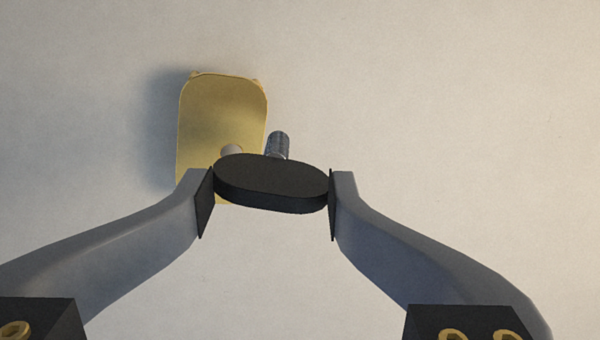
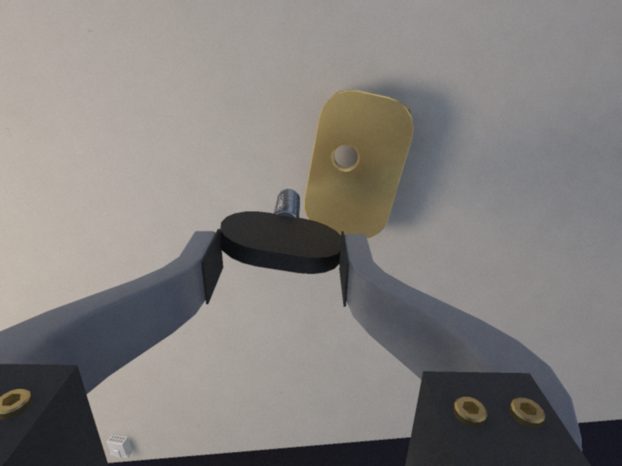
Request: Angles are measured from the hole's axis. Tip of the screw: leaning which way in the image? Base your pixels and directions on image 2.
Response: Left
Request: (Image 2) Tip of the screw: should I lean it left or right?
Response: Right.
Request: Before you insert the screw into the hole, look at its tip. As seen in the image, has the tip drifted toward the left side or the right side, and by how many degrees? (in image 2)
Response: The left side, 12 degrees
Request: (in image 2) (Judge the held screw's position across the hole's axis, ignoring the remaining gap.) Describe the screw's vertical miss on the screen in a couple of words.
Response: Too far down
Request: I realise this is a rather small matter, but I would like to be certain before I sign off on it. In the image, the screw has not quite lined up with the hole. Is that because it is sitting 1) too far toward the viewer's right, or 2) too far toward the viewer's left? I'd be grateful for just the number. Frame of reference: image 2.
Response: 2
